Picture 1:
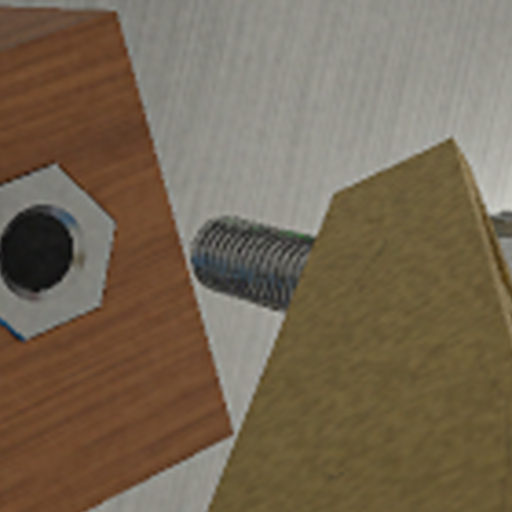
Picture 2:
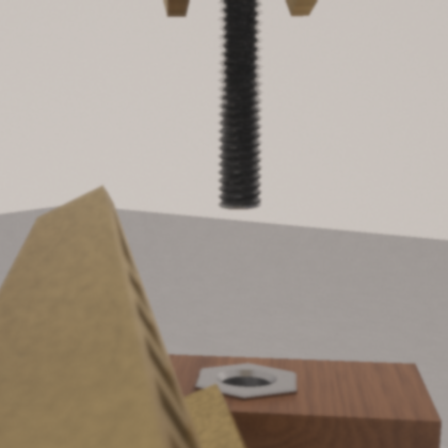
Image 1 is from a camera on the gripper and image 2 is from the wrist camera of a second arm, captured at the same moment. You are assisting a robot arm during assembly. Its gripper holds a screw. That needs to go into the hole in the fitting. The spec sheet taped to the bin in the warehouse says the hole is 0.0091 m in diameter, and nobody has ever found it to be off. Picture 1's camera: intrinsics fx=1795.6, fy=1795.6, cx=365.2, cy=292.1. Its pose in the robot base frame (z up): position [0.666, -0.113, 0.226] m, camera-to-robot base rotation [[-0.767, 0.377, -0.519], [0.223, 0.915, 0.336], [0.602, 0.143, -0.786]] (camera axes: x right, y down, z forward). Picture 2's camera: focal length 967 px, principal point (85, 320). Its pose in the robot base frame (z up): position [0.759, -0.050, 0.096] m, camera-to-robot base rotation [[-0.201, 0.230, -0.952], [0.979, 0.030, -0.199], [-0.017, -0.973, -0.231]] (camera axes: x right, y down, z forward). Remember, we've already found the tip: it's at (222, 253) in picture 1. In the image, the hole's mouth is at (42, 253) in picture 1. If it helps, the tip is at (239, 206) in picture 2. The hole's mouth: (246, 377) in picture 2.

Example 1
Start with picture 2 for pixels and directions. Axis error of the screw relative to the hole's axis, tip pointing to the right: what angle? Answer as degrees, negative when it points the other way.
1
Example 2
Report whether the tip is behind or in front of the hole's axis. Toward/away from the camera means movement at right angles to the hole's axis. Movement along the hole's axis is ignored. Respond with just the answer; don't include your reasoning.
Behind
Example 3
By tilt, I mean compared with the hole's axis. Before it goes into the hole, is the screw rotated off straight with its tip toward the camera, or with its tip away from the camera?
It's rotated with its tip away from the camera.
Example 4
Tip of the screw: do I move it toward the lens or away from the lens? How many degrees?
Toward the lens, 3°
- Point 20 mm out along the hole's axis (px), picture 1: (130, 277)
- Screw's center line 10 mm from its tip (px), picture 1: (273, 267)
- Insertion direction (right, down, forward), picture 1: [-0.60, -0.14, 0.79]
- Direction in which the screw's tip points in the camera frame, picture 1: [-0.55, -0.15, 0.82]
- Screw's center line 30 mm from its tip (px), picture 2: (240, 34)
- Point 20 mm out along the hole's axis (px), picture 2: (248, 270)
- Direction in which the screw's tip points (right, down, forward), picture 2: [0.04, 0.96, 0.28]
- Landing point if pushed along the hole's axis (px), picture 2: (236, 369)
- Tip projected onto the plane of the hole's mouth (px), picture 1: (77, 219)
